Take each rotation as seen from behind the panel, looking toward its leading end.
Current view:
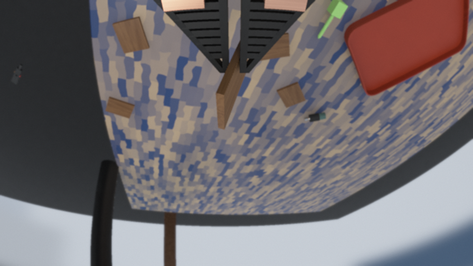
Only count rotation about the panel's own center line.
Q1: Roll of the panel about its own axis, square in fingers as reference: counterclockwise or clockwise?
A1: clockwise

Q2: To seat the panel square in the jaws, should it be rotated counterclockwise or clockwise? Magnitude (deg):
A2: counterclockwise, 18°
